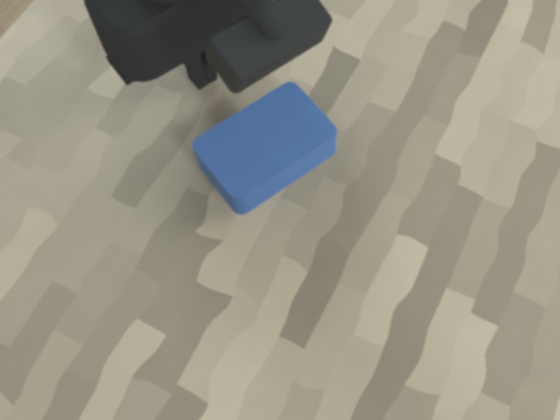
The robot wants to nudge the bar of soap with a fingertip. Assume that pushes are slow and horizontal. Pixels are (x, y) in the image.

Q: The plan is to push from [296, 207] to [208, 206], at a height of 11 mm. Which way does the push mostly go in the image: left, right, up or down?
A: left

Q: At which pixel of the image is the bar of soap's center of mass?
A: [266, 146]

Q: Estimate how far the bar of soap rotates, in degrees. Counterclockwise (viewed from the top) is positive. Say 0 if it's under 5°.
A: -19
